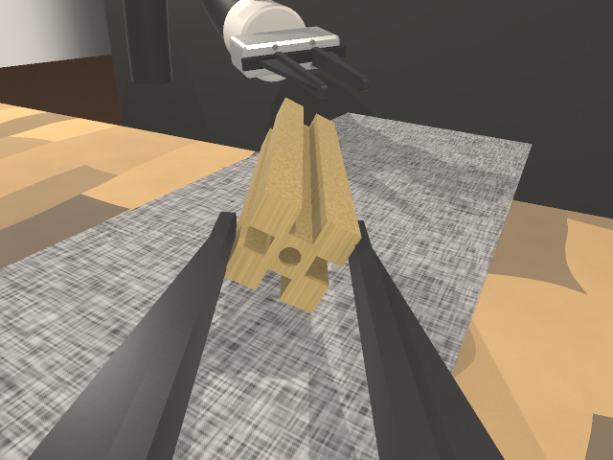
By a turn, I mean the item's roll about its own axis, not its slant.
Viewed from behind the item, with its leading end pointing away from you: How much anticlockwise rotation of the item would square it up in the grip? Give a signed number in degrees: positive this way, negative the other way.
24
